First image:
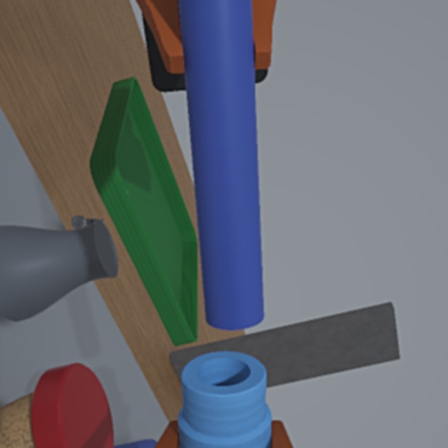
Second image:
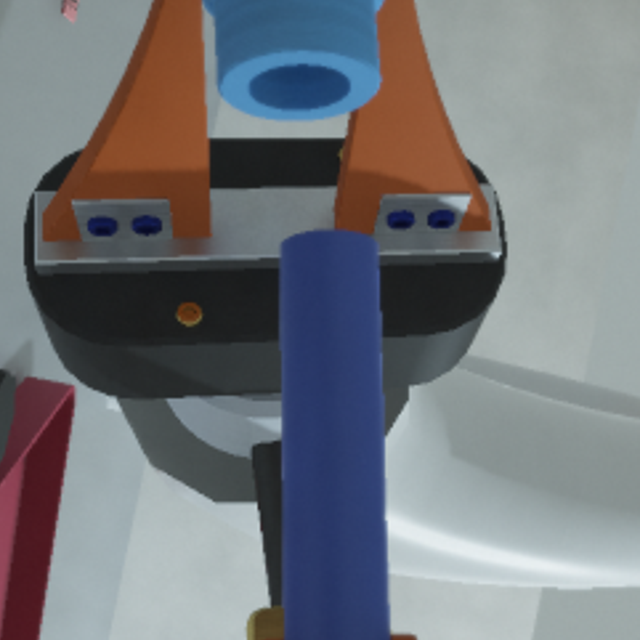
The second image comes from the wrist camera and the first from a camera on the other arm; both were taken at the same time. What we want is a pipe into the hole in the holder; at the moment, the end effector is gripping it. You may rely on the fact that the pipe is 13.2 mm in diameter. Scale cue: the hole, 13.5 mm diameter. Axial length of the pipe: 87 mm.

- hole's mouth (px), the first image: (223, 371)
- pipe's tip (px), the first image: (234, 317)
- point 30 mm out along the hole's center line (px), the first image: (220, 258)
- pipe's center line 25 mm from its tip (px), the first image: (228, 207)
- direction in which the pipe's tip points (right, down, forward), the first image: [0.04, 0.92, 0.40]
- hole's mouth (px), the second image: (299, 88)
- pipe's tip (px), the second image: (329, 247)
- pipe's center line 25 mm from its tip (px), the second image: (333, 429)
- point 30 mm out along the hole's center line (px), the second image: (313, 308)
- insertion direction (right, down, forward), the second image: [-0.08, -0.97, 0.23]
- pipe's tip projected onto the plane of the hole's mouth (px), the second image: (320, 114)
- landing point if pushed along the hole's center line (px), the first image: (236, 389)

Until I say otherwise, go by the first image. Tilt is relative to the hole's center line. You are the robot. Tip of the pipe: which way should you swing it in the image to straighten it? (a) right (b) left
b

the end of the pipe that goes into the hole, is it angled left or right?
right

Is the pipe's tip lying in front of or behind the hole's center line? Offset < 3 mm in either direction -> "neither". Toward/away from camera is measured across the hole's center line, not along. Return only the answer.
in front

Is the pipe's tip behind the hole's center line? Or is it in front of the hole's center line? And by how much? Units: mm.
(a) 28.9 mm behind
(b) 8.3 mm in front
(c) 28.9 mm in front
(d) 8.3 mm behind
b

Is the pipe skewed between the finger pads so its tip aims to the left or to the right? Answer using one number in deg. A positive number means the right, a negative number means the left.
0

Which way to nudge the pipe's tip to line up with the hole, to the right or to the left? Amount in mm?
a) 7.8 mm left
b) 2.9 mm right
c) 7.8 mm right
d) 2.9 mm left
d

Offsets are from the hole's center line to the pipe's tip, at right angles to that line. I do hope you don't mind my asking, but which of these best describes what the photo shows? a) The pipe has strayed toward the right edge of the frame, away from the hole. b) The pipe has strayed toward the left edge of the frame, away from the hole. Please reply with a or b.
a

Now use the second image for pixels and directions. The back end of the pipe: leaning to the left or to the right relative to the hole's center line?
left

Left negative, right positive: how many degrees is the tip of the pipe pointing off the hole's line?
2°

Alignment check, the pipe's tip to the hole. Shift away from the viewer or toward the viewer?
toward
